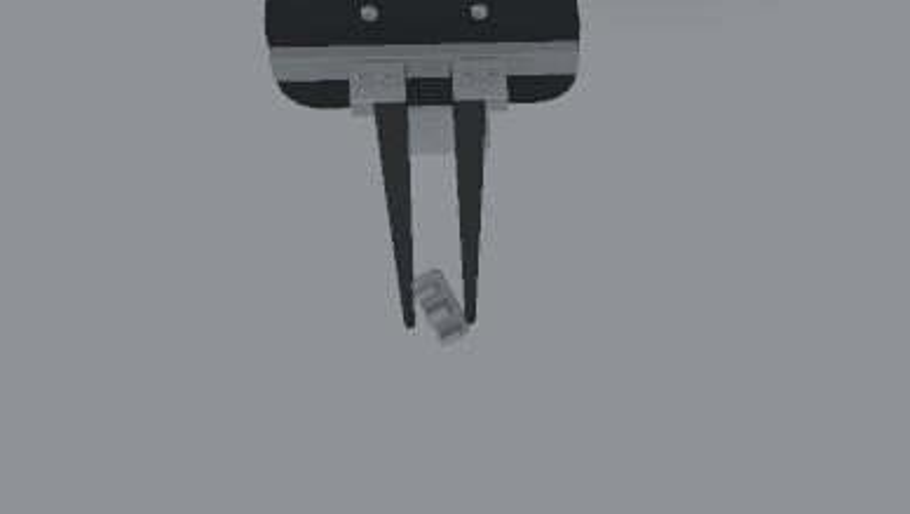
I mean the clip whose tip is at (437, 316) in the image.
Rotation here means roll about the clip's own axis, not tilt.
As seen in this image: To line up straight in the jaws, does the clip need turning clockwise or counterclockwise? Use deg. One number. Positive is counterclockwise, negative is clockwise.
-25

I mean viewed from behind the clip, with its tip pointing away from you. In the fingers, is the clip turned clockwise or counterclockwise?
Clockwise
